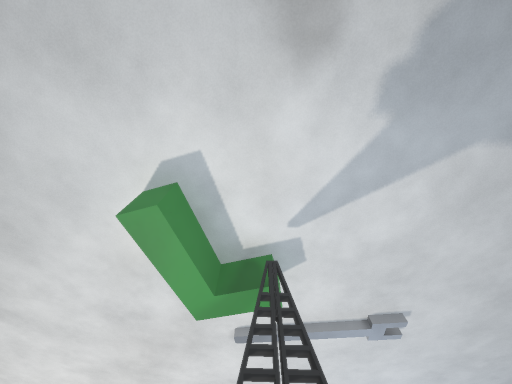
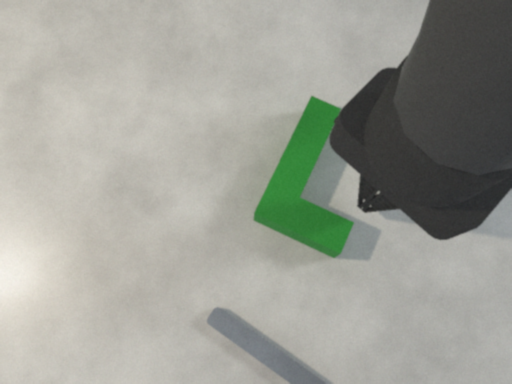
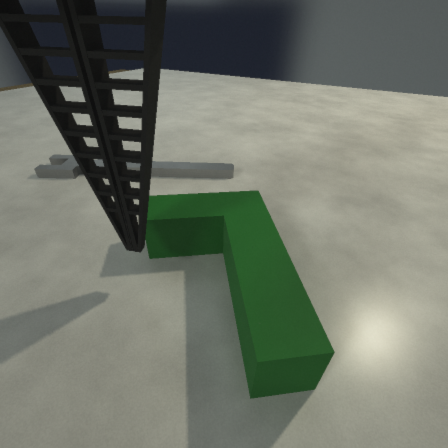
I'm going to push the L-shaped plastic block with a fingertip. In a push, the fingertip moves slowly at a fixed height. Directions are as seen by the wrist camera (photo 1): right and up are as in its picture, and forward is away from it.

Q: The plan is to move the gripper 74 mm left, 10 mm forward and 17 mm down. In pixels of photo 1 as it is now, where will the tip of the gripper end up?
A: (178, 279)

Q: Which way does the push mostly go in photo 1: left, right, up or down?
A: left

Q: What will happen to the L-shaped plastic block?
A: It slides along with almost no turn.
